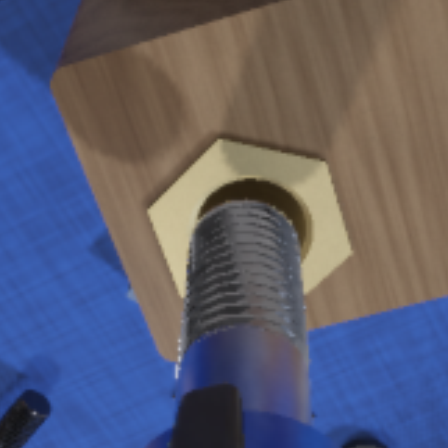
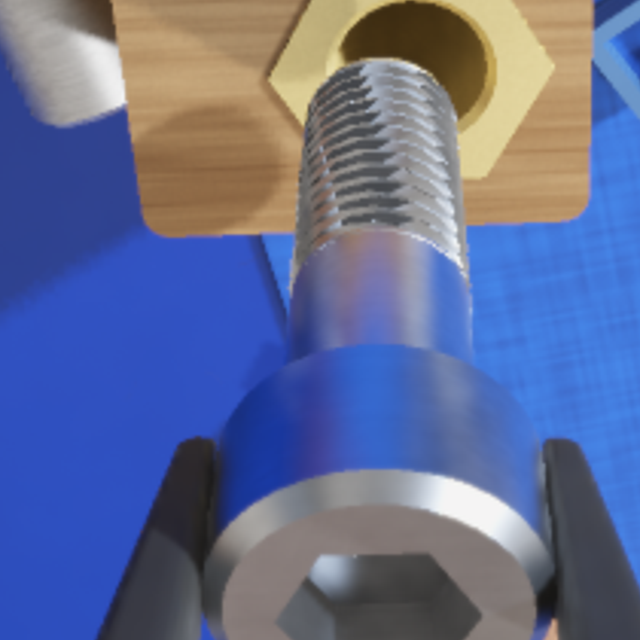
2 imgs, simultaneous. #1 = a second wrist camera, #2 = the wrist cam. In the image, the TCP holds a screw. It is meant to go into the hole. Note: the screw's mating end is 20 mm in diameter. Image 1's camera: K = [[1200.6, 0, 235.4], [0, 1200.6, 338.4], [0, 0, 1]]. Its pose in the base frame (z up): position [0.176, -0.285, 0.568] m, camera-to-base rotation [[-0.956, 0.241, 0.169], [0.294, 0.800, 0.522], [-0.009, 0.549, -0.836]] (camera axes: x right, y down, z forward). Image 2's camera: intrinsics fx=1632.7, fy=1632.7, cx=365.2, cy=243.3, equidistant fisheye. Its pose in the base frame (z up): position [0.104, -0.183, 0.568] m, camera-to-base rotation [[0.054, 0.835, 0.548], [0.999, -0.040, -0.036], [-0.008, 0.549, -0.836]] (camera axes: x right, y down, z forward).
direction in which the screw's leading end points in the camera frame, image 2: [0.01, -0.55, 0.84]
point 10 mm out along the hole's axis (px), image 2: [412, 108]
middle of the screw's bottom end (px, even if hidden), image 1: [244, 247]
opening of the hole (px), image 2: [411, 73]
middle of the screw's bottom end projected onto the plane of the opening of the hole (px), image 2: [380, 74]
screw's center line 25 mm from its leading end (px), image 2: [379, 226]
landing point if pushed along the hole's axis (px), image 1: [244, 212]
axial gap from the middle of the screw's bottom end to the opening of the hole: 13.2 mm
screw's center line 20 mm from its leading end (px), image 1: [243, 307]
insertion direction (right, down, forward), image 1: [0.01, -0.55, 0.84]
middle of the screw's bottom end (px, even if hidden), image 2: [380, 121]
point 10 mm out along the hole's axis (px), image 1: [250, 258]
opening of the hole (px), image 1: [250, 232]
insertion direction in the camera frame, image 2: [0.01, -0.55, 0.84]
